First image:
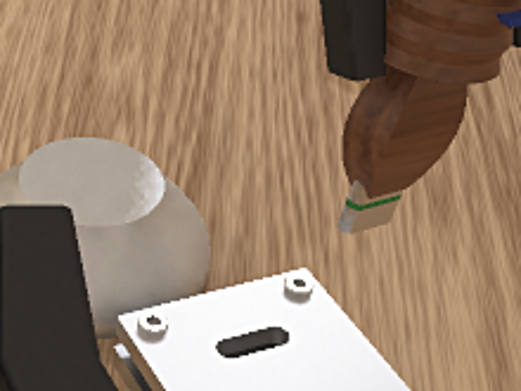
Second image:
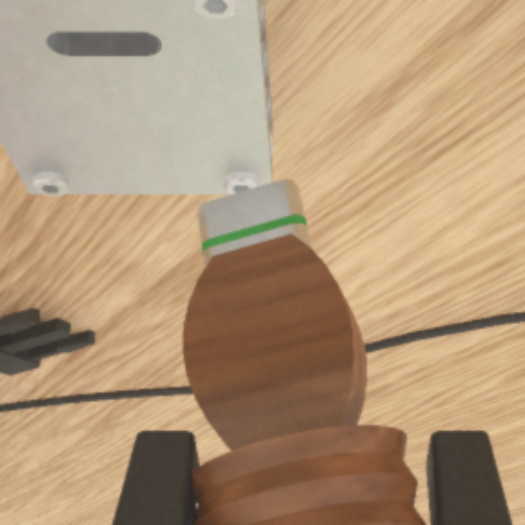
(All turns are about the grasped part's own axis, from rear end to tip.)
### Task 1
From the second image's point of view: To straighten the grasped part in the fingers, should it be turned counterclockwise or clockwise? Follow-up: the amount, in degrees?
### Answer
Clockwise, 13°
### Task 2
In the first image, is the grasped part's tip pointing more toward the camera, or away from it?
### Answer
Away
